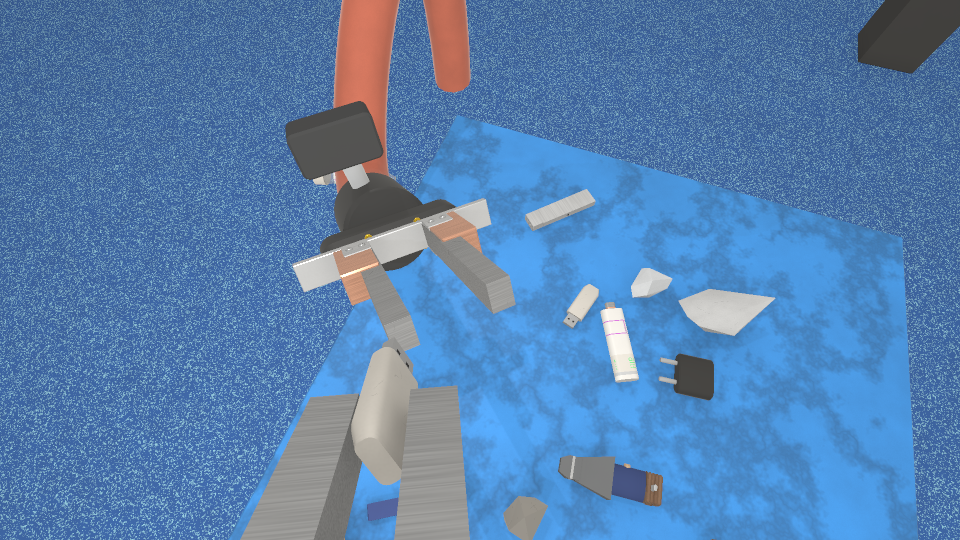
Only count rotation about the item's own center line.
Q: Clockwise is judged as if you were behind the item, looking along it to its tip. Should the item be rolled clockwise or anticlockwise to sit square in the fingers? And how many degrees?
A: 27 degrees clockwise

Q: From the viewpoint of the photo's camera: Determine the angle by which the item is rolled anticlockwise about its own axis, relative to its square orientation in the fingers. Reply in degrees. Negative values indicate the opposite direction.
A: 27

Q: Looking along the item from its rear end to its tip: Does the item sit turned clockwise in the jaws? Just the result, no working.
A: No

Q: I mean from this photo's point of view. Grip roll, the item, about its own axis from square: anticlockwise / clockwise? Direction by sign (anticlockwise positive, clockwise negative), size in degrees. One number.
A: 27
